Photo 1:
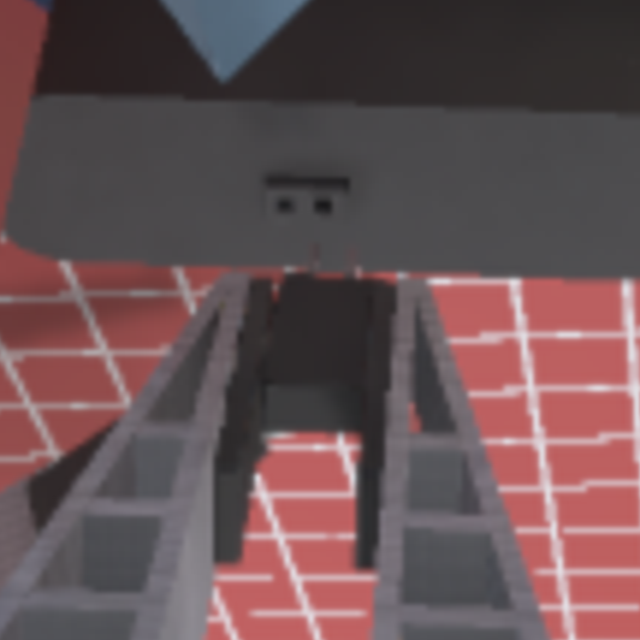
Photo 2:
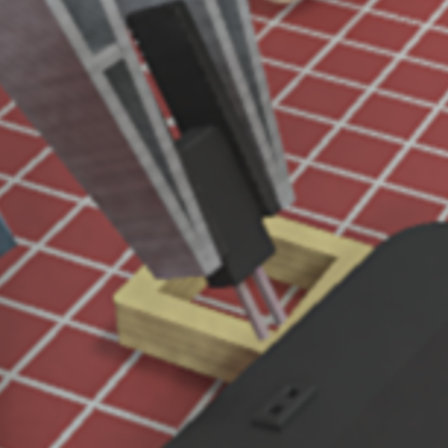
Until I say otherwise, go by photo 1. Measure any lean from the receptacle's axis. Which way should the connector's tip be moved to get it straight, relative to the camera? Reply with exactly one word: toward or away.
toward
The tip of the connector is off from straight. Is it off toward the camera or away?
away
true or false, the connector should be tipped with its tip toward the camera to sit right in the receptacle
true
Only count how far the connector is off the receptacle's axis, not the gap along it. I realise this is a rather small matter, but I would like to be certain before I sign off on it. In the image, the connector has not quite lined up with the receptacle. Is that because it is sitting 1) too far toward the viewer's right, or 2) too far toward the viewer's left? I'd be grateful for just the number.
1
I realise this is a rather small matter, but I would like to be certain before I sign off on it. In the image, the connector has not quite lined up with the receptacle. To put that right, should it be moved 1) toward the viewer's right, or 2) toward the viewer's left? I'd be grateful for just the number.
2
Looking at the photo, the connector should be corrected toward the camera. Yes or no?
No
